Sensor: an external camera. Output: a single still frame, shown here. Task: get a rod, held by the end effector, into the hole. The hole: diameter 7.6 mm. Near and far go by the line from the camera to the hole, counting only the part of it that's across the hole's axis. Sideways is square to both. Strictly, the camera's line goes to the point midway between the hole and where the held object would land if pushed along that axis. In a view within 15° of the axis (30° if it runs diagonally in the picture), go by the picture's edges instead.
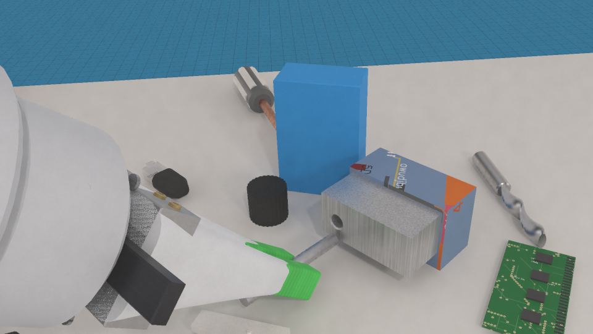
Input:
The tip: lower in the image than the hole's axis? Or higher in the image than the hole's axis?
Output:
Lower
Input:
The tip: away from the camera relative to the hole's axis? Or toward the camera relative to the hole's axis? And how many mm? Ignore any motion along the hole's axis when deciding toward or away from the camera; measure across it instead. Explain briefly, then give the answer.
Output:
Tip at x=333, y=239, hole at x=336, y=221
Gap along the axis ≈ 2.3 mm
Pushed straight in, it lands at x=336, y=236
Its miss has a component of 8.4 px away from the camera
Scale that way ≈ 1.17 px/mm
Offset = 8.4 / 1.17 = 7.2 mm
Answer: 7.2 mm away
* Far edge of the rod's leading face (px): x=330, y=241
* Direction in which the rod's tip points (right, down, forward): [0.71, -0.37, 0.60]
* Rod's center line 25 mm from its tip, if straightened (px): x=299, y=264
